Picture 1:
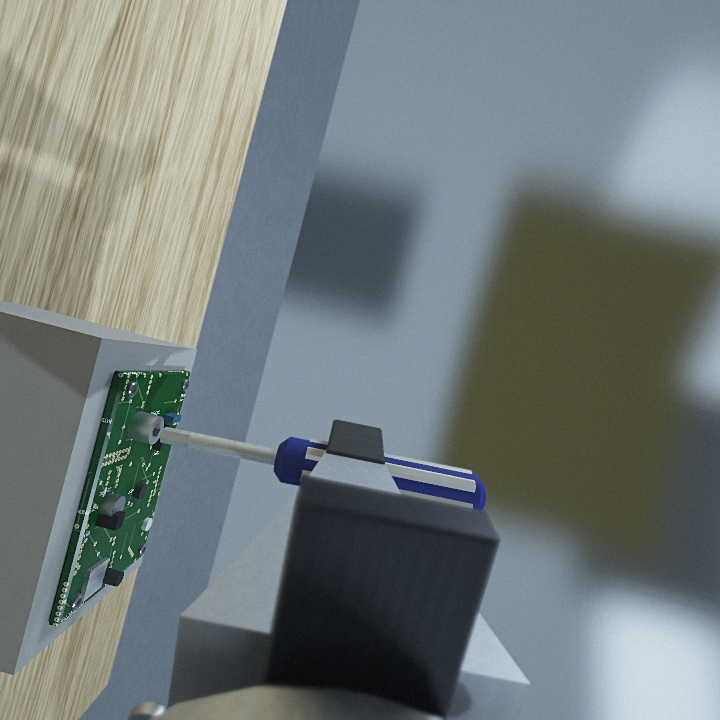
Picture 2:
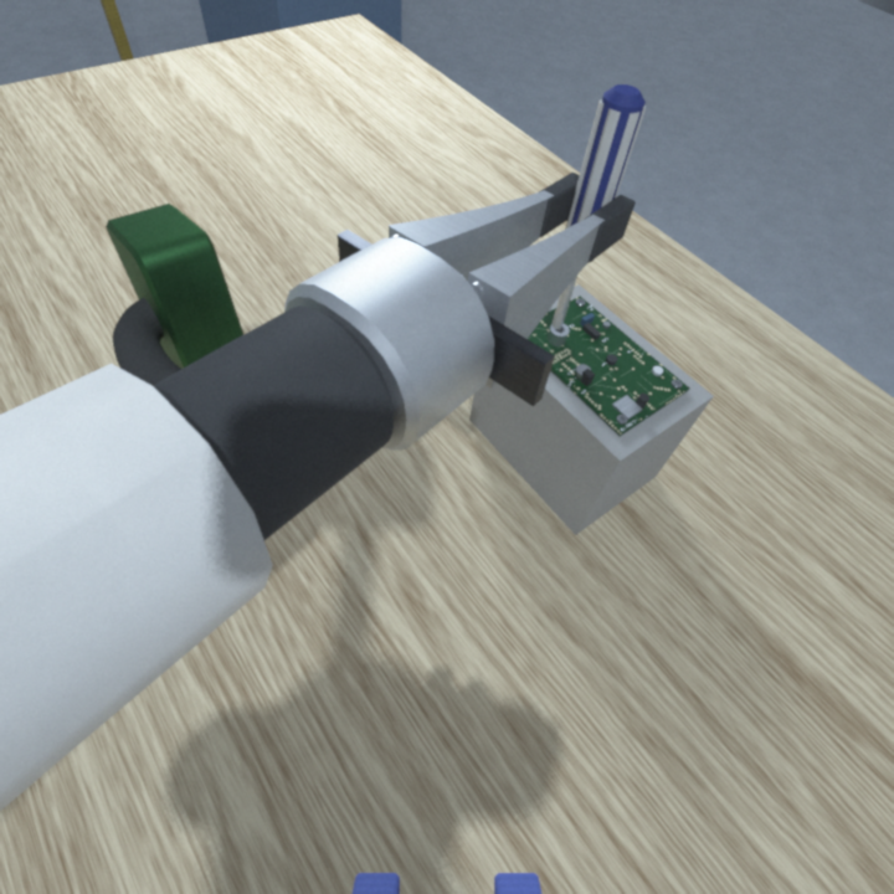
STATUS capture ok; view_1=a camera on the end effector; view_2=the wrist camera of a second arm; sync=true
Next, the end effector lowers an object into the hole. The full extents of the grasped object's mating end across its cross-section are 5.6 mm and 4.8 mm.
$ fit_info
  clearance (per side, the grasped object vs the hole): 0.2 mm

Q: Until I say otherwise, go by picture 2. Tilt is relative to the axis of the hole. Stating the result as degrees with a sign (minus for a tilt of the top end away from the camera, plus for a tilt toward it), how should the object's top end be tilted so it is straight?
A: +4°
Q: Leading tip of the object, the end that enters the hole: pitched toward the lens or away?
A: Toward the lens
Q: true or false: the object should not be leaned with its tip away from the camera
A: false
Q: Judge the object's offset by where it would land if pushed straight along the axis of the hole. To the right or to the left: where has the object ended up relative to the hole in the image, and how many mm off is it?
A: To the left, 2 mm
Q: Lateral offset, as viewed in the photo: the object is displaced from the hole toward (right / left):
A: Left
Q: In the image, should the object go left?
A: No
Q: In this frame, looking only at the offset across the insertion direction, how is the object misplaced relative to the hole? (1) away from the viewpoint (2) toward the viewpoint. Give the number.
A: 2
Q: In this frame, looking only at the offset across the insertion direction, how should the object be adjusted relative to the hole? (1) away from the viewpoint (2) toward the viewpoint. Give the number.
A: 1
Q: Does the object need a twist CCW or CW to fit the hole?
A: It needs a 12° twist CW.
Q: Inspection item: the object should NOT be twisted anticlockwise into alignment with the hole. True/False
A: True
